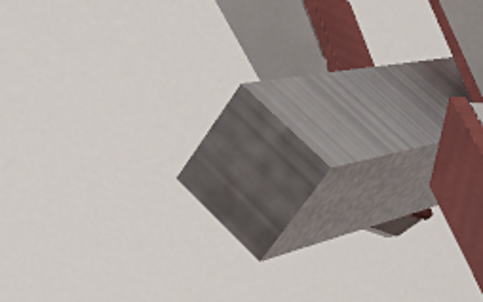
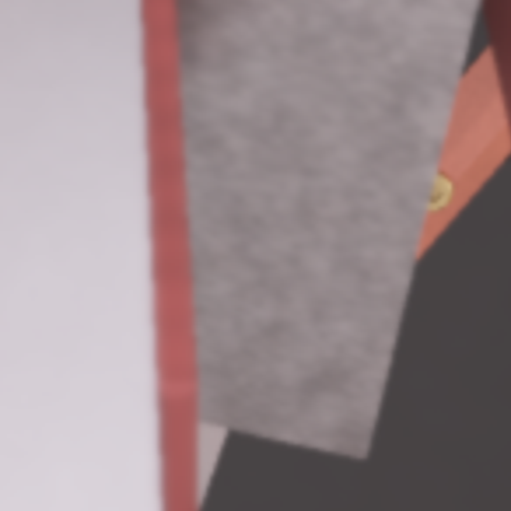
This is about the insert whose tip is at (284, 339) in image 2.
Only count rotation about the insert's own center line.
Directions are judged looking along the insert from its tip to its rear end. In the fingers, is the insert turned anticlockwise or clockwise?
anticlockwise
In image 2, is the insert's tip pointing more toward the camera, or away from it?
away
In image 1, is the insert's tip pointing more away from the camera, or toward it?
toward
